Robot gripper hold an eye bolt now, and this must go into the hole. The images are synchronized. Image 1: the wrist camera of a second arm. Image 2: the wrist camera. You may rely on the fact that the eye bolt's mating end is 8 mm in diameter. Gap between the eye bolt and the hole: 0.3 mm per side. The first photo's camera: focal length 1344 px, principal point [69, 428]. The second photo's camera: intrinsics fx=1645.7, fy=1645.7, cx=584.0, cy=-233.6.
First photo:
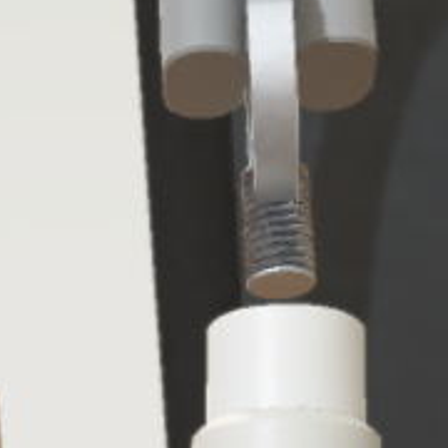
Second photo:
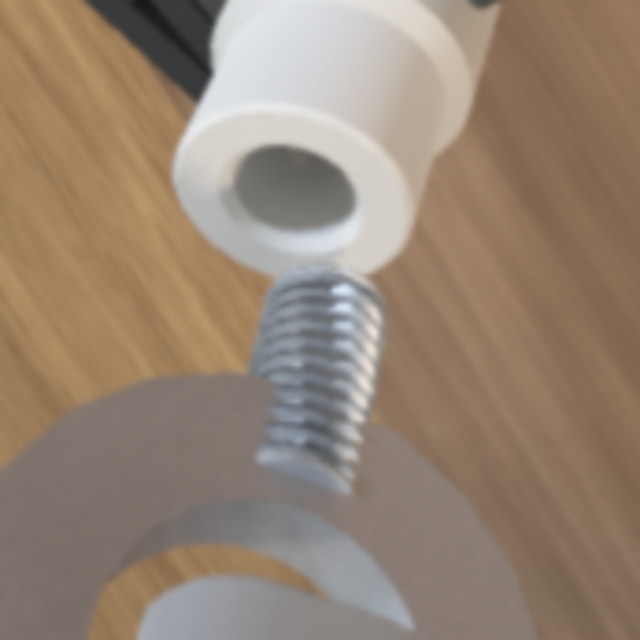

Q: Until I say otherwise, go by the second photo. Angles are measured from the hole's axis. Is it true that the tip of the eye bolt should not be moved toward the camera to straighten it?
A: No
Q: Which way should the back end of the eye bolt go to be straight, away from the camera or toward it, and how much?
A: Away from the camera, 2 degrees.
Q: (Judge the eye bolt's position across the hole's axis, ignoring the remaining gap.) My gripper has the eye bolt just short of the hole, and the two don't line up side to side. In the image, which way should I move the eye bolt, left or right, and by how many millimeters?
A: Left, 4.6 mm
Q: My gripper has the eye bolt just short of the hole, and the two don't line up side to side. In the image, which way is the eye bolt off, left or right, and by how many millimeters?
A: Right, 4.6 mm
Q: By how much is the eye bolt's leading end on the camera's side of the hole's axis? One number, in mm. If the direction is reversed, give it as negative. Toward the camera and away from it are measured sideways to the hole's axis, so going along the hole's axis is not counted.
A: -0.5
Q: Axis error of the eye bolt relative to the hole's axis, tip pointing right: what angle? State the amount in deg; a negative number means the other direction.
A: -6
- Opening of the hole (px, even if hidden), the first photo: [285, 328]
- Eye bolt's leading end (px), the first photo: [281, 285]
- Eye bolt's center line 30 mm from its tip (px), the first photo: [266, 56]
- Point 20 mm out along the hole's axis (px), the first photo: [284, 155]
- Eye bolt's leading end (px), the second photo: [327, 303]
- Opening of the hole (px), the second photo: [291, 200]
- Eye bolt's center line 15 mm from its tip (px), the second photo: [283, 515]
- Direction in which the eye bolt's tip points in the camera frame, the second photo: [0.03, -0.52, 0.86]
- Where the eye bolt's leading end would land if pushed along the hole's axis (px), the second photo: [353, 227]
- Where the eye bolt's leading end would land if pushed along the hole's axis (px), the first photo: [281, 340]
